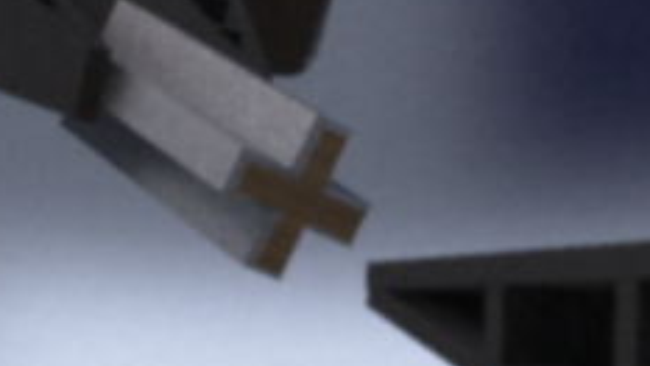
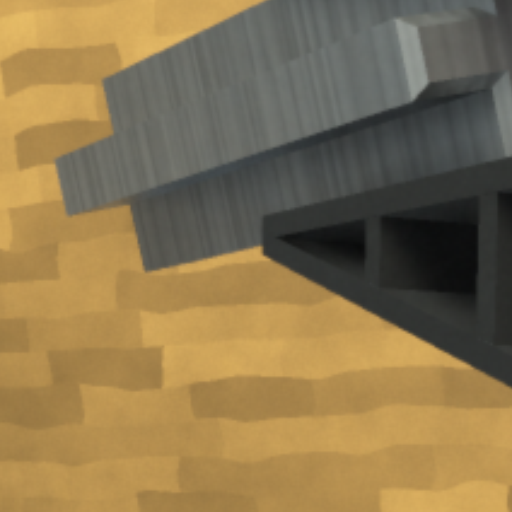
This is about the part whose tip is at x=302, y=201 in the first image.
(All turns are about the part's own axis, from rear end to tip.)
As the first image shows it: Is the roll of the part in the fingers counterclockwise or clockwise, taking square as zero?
clockwise
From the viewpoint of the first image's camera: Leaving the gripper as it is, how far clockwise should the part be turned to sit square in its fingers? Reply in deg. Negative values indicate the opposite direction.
-14
